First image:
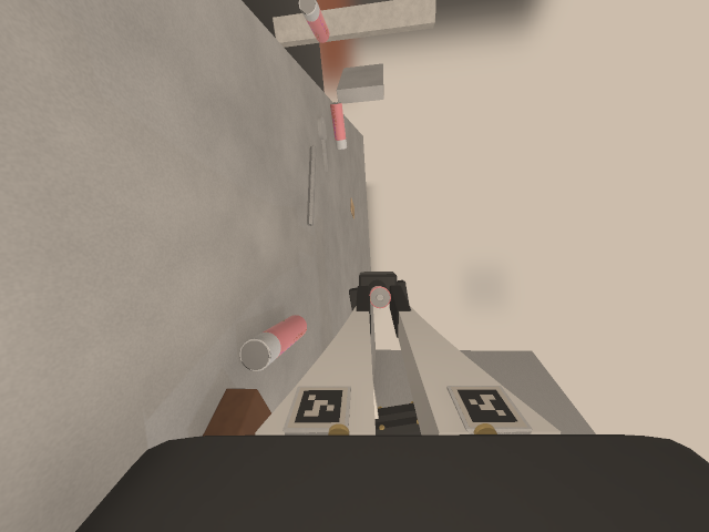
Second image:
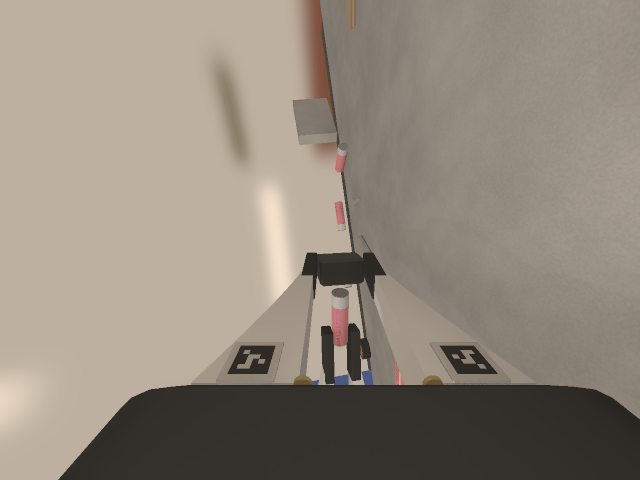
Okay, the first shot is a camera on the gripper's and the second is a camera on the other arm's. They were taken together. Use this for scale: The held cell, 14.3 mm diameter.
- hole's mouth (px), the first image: (377, 289)
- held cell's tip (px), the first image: (378, 294)
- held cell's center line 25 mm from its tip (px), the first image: (379, 295)
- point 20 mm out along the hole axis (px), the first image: (378, 293)
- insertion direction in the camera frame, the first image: [0.01, -0.12, 0.99]
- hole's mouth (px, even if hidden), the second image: (340, 279)
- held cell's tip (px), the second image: (340, 292)
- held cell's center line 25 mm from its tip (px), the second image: (339, 317)
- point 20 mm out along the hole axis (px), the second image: (340, 302)
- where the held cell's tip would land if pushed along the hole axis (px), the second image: (340, 280)
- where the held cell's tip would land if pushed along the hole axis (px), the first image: (377, 291)
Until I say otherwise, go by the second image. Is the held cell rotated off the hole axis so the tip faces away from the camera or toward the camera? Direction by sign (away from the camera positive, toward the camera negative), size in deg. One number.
-10
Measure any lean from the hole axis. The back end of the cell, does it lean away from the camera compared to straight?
Yes
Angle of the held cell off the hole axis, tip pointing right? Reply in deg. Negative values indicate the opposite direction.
1
